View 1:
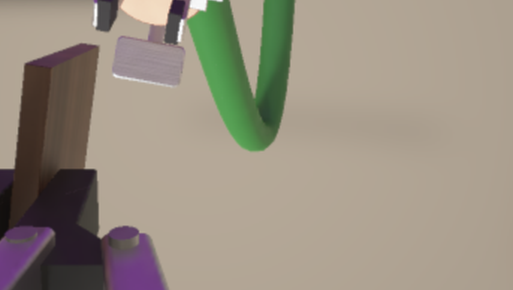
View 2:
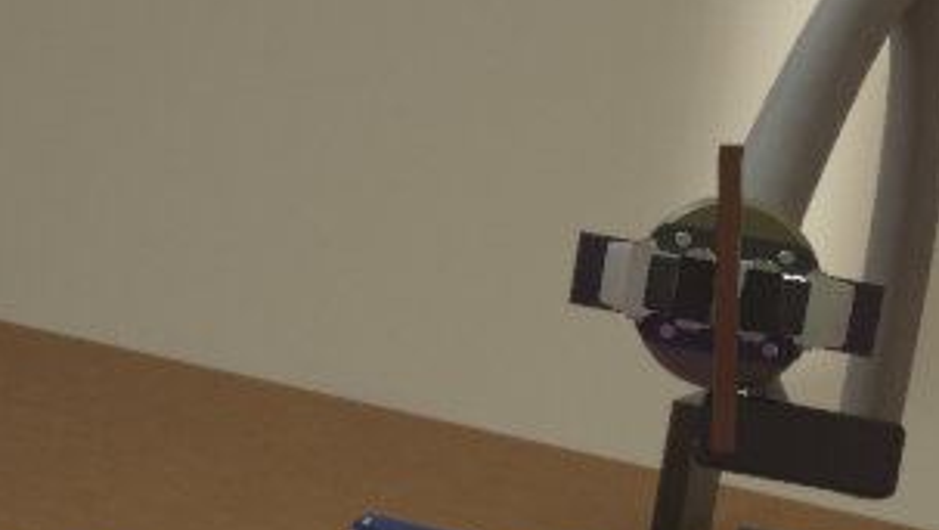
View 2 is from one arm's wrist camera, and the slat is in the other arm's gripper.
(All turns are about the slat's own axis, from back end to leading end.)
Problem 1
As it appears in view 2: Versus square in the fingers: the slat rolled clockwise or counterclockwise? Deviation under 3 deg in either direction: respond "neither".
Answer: Counterclockwise
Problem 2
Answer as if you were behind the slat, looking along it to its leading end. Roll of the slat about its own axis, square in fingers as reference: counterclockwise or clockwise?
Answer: Clockwise
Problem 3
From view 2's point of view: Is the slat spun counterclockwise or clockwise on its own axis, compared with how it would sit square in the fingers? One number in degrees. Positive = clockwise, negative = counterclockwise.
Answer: -9
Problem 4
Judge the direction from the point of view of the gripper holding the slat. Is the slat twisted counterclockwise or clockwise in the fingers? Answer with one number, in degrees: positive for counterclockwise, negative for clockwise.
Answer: -9
